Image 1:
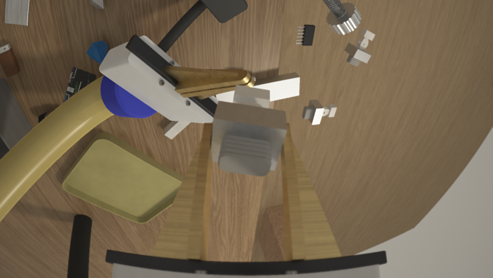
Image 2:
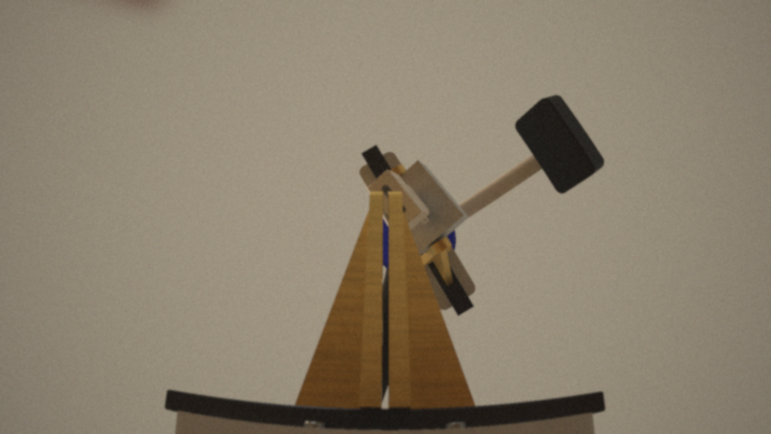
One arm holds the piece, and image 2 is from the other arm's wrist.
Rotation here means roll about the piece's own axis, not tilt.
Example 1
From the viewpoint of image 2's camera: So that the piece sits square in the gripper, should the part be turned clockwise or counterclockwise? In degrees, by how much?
Clockwise, 8°
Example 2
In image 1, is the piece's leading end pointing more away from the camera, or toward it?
Away
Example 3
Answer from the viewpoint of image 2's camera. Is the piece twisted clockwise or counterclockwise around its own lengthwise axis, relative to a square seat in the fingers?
Counterclockwise
